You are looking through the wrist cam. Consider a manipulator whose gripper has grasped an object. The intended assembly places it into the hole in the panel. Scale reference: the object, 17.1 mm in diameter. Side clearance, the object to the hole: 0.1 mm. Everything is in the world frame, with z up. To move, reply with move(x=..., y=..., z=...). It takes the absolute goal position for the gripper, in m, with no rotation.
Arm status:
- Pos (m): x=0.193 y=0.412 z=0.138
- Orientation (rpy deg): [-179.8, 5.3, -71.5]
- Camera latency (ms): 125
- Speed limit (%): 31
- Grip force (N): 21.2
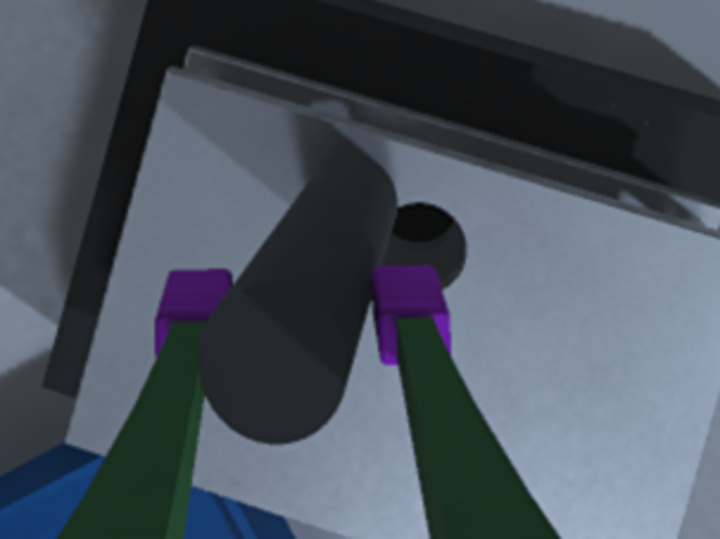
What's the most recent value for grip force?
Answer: 21.2 N
